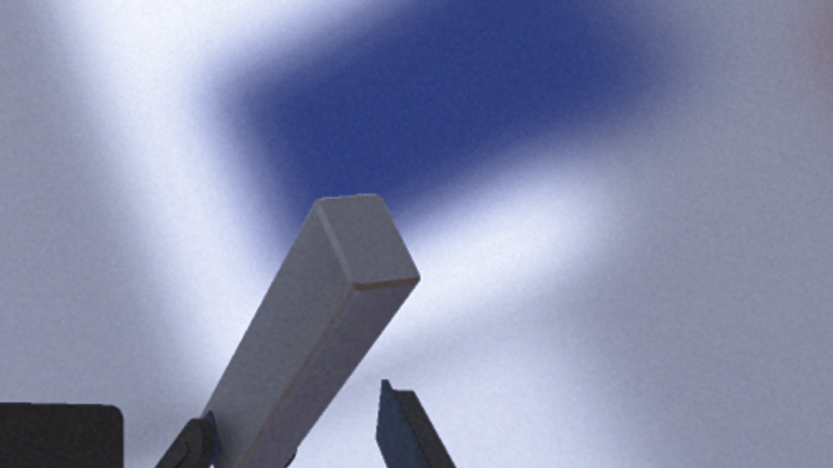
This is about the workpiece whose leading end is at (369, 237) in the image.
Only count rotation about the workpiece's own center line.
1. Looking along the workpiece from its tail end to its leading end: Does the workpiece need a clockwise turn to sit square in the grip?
No
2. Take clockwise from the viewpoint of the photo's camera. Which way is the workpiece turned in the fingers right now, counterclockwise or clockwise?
Counterclockwise
